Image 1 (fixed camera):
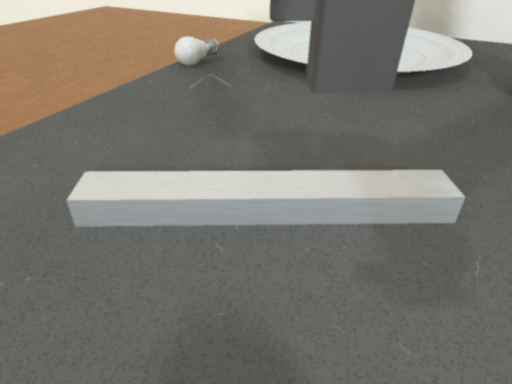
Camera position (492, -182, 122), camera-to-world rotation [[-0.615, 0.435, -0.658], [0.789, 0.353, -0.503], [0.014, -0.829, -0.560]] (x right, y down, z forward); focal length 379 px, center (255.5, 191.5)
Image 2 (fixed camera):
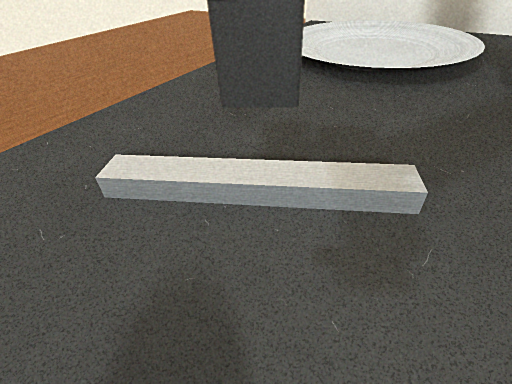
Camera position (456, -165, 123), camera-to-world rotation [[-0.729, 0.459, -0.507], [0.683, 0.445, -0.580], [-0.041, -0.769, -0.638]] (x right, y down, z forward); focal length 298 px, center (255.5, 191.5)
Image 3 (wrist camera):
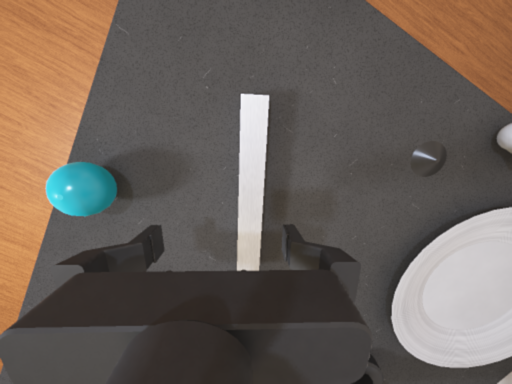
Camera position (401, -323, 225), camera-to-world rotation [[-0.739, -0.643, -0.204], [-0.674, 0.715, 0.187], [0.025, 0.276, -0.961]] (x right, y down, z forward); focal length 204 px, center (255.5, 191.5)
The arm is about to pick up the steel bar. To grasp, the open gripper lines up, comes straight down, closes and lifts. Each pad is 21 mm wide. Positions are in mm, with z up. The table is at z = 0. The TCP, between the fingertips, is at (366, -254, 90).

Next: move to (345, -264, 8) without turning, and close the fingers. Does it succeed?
Yes
